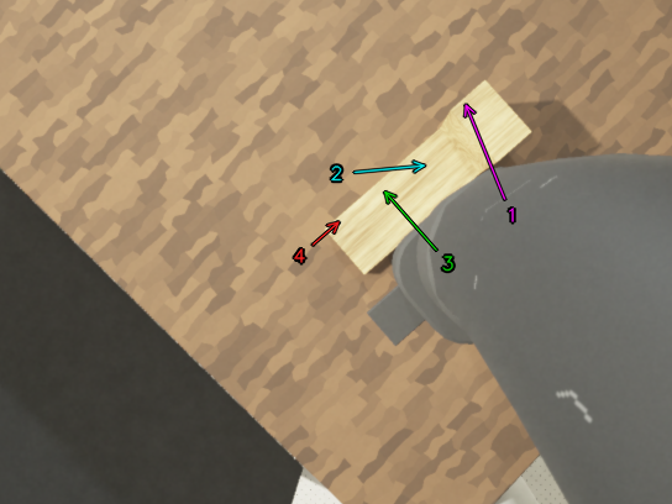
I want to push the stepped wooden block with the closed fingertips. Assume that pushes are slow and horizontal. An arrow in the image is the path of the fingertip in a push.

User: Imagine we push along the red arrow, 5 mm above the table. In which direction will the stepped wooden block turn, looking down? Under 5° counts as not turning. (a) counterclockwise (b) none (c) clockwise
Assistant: b
